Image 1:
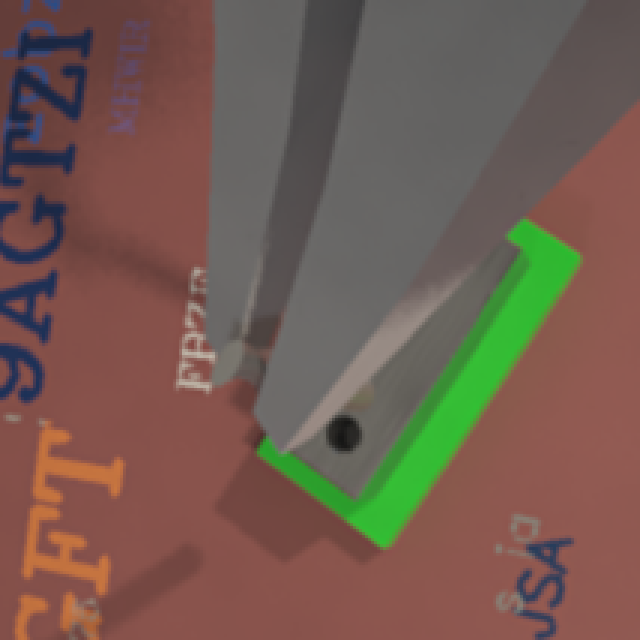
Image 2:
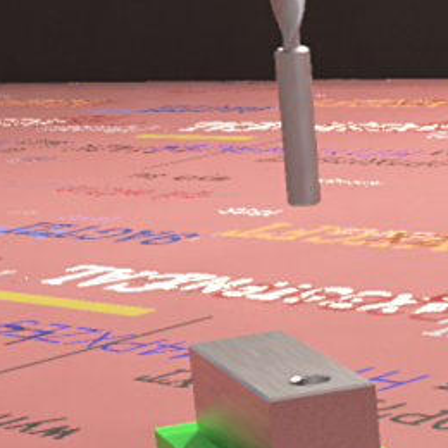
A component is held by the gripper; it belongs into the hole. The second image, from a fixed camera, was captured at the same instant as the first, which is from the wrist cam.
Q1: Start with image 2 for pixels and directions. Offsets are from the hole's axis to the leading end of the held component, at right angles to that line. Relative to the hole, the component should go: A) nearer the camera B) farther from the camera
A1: A

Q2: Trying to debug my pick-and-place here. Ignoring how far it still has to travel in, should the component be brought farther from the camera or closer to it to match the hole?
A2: Closer

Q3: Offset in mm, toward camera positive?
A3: -12.1 mm

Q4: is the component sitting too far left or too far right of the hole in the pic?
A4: too far right
